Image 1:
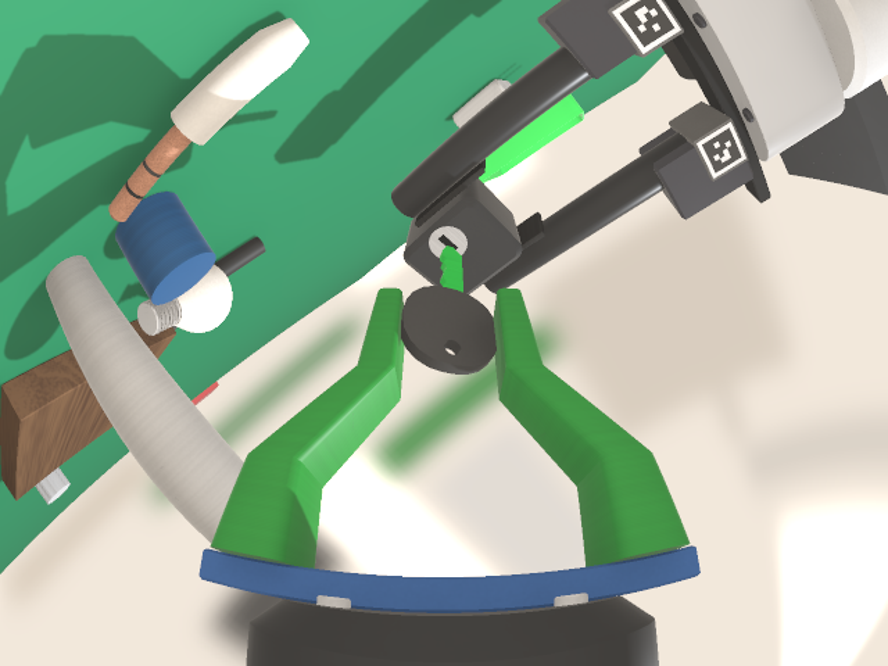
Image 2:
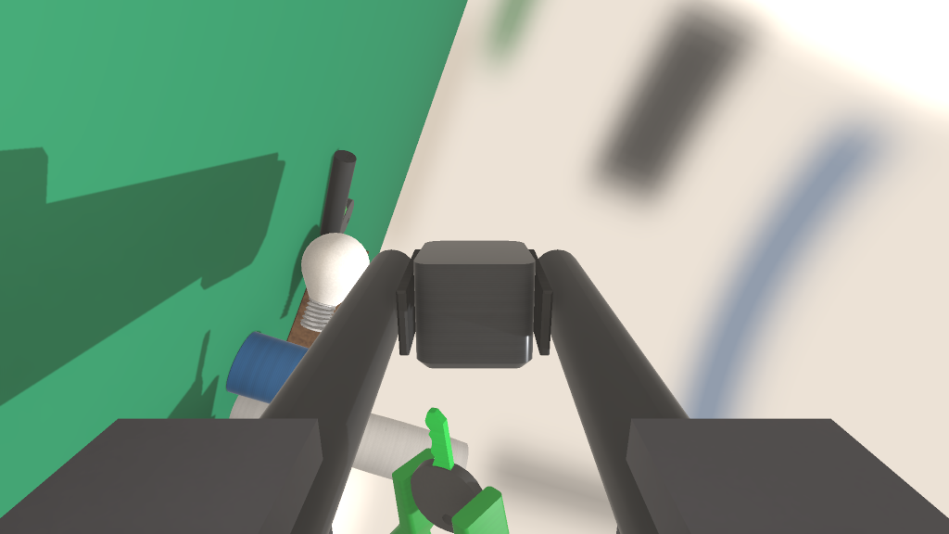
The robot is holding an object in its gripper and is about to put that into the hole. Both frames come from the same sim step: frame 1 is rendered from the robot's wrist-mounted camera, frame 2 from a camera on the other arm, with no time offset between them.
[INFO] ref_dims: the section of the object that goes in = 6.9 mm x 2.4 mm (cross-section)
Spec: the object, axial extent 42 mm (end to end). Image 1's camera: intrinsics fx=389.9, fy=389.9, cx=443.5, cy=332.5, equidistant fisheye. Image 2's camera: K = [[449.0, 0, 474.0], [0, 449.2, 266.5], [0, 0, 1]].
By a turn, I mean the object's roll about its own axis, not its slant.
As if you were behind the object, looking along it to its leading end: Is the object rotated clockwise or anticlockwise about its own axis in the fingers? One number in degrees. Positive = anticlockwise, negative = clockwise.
-19

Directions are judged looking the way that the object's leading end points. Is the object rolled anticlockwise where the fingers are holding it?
No
